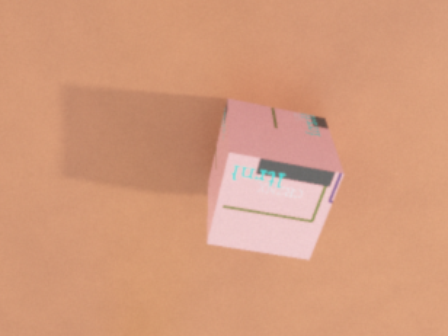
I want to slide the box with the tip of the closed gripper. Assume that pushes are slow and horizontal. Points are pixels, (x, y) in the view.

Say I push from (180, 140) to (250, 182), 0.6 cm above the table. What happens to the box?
It slides, and turns counterclockwise by about 40° (seen from above).
